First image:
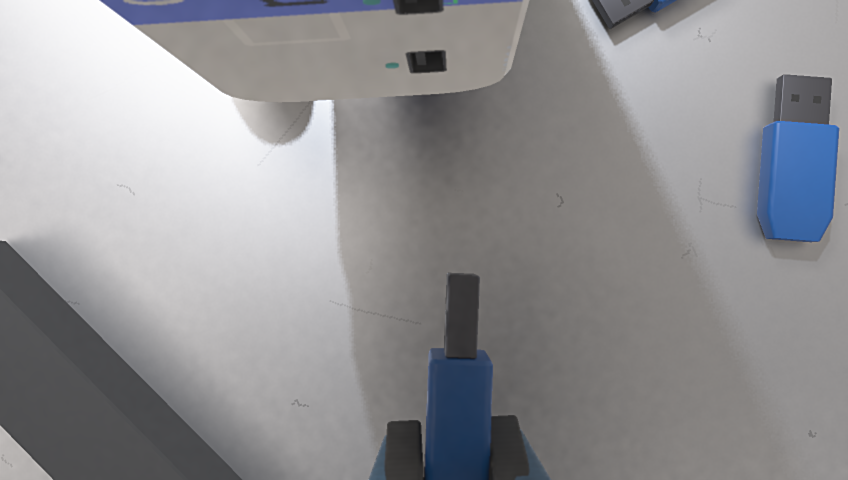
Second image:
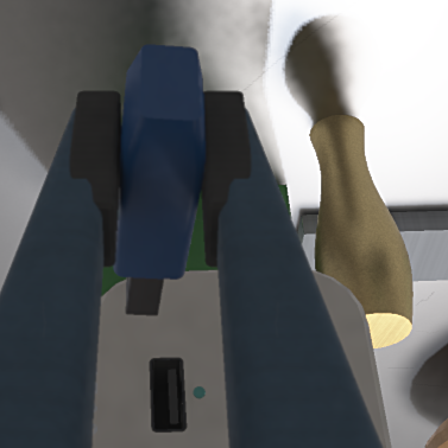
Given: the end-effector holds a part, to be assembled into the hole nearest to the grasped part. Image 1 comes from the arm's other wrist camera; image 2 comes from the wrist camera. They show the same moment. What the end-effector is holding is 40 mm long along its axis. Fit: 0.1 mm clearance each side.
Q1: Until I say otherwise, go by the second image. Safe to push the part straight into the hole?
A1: Not yet. Swing the part's back end 5 degrees to the left, pivoting on its tip. Turn it 2 degrees anticlockwise, as seen from its back end. Shift the part 3.7 mm to the right and 2.6 mm toward the viewer. Then guide it straight in.

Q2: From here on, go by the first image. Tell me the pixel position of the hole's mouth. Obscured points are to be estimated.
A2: [427, 62]

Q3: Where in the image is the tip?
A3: [462, 274]

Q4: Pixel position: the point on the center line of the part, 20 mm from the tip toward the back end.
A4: [457, 407]

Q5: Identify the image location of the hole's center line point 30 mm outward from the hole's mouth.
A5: [437, 264]

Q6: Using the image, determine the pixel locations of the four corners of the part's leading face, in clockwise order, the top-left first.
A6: [446, 272], [475, 273], [480, 275], [448, 274]

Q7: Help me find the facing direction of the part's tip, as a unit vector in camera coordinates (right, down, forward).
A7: [0.04, -1.00, 0.02]

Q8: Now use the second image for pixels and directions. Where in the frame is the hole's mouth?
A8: [167, 394]

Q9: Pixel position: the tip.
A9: [142, 279]

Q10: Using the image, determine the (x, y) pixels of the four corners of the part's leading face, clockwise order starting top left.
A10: [127, 243], [158, 245], [158, 317], [125, 315]

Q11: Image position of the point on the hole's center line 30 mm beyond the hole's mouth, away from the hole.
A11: [168, 300]

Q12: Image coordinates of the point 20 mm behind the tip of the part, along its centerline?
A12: [154, 193]

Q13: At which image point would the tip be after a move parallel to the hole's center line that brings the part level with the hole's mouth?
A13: [144, 379]

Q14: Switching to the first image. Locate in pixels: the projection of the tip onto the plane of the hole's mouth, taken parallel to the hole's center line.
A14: [451, 65]

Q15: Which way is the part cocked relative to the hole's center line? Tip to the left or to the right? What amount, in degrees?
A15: 5 degrees right
